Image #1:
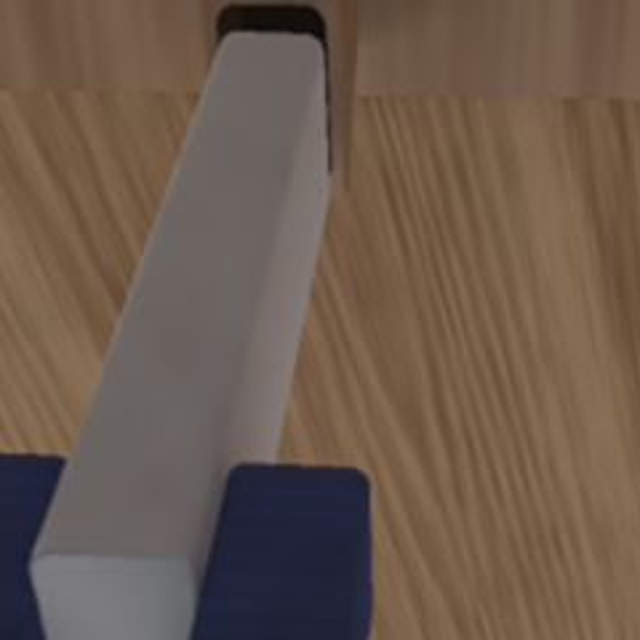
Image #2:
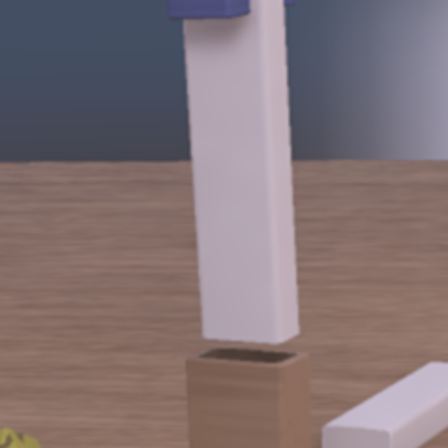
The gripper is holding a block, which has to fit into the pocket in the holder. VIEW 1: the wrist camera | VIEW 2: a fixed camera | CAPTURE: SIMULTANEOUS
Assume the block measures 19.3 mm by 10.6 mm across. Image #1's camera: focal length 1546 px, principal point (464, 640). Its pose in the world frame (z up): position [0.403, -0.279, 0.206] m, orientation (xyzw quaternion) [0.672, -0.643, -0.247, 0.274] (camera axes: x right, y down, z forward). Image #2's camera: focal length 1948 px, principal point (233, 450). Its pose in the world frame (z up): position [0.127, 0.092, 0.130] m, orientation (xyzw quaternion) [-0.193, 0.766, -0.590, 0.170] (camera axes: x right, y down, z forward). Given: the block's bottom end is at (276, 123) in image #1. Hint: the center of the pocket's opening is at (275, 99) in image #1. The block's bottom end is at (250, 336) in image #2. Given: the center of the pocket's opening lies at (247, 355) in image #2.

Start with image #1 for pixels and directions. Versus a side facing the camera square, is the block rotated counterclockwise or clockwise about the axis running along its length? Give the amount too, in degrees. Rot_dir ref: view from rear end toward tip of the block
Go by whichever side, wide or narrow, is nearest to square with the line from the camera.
18° counterclockwise
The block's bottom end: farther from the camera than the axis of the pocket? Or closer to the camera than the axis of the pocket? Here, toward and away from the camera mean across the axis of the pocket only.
farther
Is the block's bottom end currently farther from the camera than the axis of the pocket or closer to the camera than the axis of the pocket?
farther
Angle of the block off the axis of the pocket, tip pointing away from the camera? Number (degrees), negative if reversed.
-1
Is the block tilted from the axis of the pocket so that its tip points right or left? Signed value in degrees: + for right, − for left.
+3
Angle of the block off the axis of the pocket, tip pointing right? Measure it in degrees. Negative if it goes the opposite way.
+3
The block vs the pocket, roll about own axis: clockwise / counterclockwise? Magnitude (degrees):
0°
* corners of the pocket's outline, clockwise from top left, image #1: (214, 3), (325, 5), (332, 187), (229, 185)
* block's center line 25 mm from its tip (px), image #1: (244, 241)
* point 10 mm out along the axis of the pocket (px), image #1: (269, 141)
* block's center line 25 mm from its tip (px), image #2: (244, 220)
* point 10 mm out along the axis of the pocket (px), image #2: (246, 309)
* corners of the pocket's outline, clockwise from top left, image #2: (193, 357), (219, 347), (301, 353), (277, 363)
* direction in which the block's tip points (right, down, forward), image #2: [0.06, 0.95, 0.29]
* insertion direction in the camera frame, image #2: [0.03, 0.97, 0.25]
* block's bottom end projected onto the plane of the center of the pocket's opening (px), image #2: (251, 355)
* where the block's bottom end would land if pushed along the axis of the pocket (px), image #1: (279, 106)
